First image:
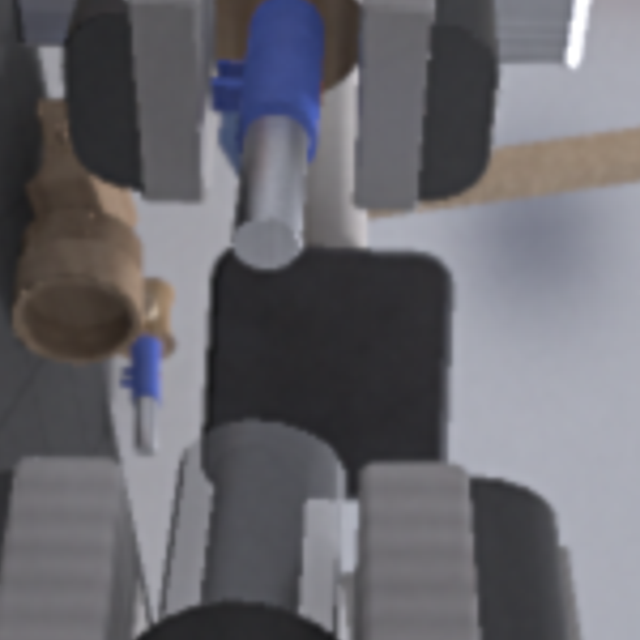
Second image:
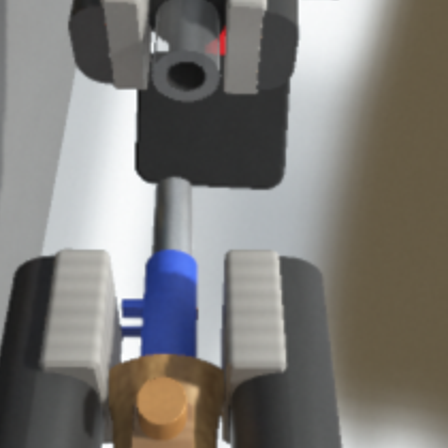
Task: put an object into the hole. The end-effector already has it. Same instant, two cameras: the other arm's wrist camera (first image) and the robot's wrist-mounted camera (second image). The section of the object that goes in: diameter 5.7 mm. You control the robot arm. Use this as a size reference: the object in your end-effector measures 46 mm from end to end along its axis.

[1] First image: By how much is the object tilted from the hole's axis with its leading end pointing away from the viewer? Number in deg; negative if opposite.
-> 0
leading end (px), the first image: [265, 244]
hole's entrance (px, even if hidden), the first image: [261, 477]
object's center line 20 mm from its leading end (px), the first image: [280, 98]
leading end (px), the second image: [174, 189]
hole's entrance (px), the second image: [186, 76]
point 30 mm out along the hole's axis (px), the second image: [182, 219]
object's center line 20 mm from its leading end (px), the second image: [170, 307]
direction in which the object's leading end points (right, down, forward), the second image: [-0.01, -0.76, 0.65]
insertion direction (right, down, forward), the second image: [-0.01, -0.76, 0.65]
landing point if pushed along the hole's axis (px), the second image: [178, 76]
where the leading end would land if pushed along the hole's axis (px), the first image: [242, 475]
